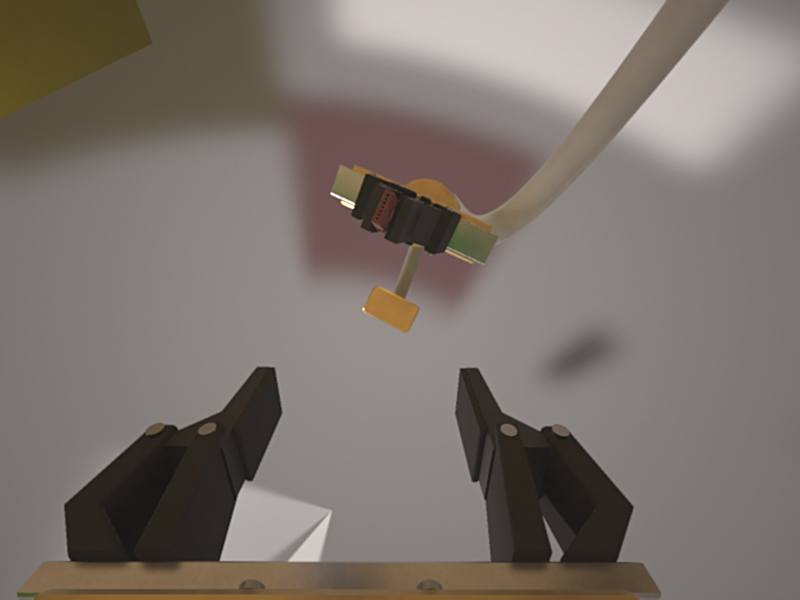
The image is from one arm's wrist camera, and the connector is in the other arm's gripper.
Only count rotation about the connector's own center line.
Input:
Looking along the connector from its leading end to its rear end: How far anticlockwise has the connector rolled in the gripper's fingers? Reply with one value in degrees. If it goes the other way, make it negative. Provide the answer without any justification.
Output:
0.9
